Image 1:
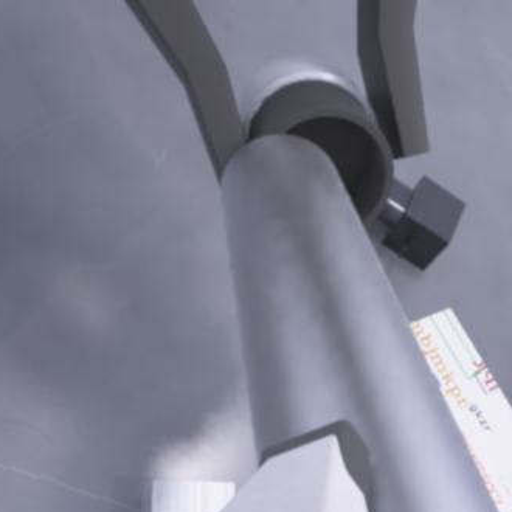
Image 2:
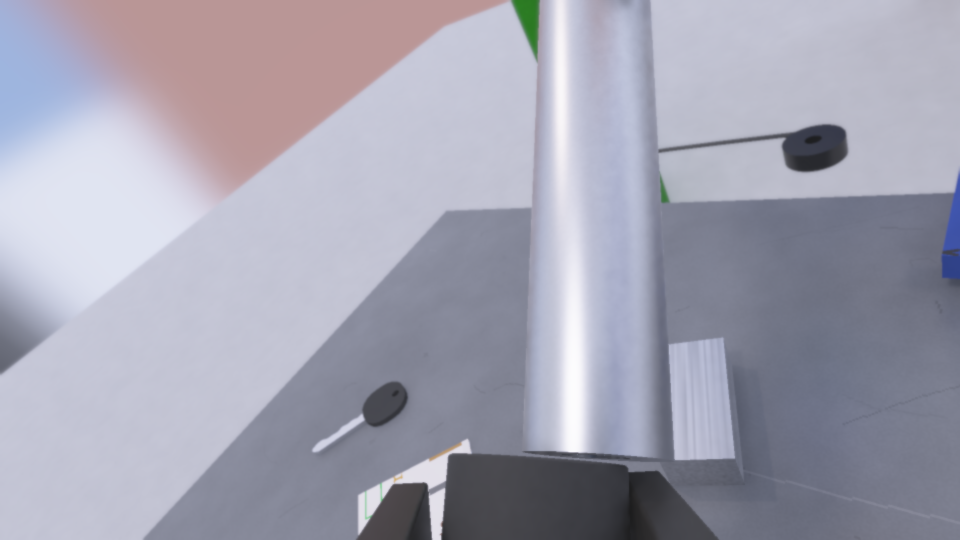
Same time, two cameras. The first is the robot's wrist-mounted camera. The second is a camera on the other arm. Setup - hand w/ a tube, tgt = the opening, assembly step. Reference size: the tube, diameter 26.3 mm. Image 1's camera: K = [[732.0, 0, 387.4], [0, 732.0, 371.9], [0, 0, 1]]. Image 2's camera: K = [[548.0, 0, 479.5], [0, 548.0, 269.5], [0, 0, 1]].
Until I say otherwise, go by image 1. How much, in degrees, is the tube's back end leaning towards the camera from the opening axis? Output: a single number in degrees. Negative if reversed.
0

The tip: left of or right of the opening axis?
left

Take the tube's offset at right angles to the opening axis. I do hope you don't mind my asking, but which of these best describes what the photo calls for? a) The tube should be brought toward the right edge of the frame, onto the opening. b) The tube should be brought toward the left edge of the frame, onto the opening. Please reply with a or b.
a
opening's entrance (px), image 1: (326, 178)
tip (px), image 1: (281, 193)
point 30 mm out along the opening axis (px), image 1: (352, 238)
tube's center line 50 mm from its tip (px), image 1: (316, 312)
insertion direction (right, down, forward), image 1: [-0.23, -0.59, 0.78]
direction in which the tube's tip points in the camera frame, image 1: [-0.23, -0.59, 0.78]
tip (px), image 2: (596, 456)
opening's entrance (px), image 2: (536, 459)
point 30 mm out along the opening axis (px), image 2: (541, 298)
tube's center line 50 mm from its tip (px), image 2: (594, 204)
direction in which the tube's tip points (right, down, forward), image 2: [-0.07, 0.94, -0.35]
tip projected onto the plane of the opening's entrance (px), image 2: (596, 464)
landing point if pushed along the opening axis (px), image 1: (280, 191)

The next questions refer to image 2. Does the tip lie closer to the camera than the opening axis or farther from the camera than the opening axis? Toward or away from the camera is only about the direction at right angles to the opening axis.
farther

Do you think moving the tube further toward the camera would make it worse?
No

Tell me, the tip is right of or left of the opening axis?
right
